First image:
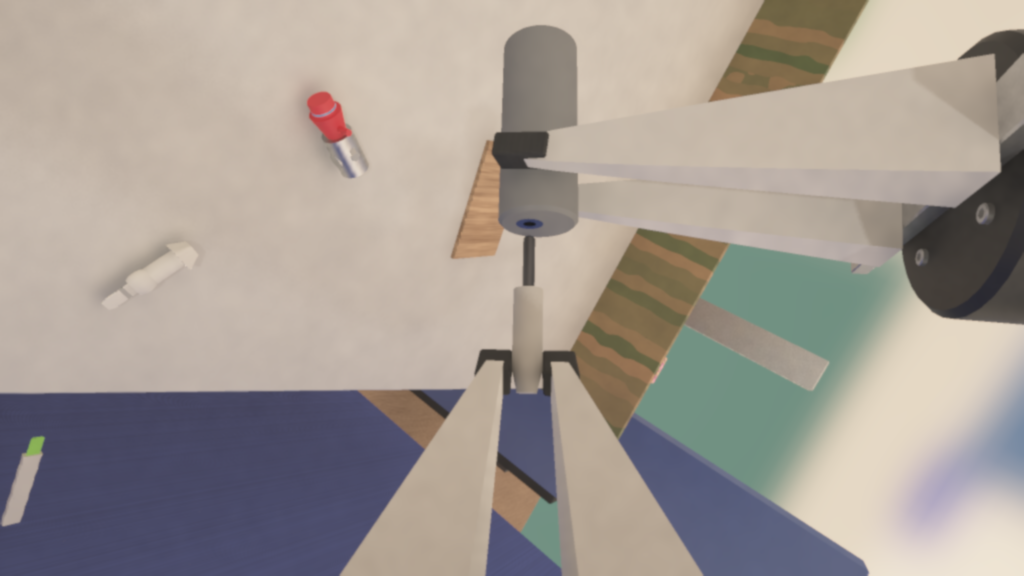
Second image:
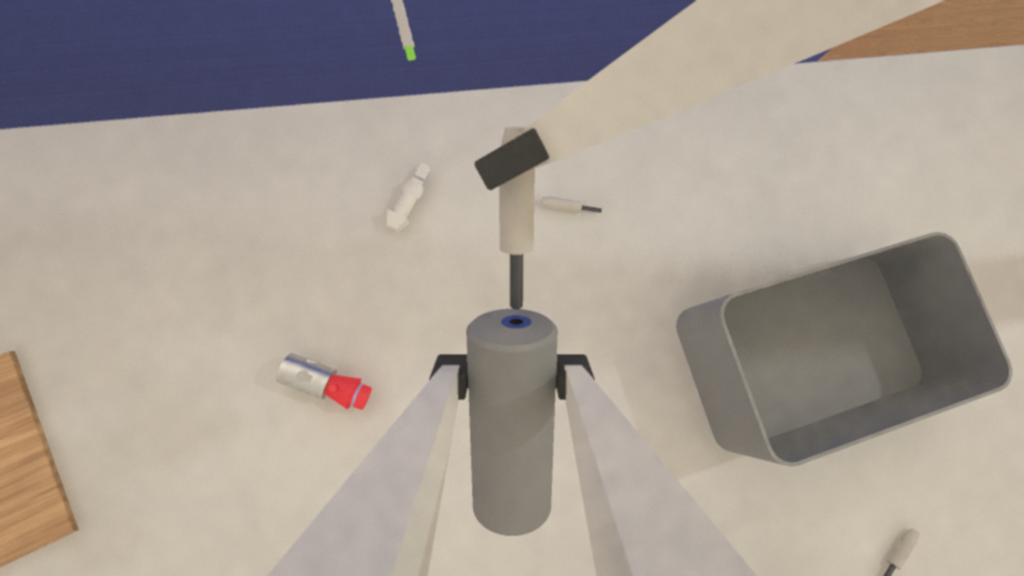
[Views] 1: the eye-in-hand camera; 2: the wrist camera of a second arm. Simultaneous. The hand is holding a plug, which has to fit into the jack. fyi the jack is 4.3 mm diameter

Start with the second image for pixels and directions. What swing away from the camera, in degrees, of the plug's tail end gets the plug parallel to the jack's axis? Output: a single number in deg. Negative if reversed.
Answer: 0
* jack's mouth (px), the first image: (529, 223)
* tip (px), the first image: (529, 237)
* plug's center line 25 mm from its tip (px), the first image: (528, 310)
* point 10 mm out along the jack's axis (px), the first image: (529, 252)
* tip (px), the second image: (516, 307)
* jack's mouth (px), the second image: (516, 321)
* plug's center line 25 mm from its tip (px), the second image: (516, 224)
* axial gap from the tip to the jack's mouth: 4.6 mm
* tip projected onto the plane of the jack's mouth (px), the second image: (516, 321)
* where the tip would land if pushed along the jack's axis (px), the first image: (529, 223)
